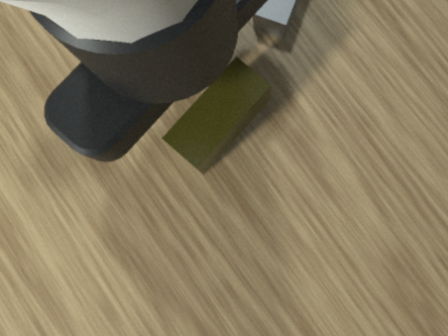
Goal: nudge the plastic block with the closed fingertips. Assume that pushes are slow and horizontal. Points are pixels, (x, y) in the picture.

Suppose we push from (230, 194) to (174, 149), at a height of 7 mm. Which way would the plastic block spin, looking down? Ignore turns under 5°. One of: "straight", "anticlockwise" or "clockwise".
clockwise
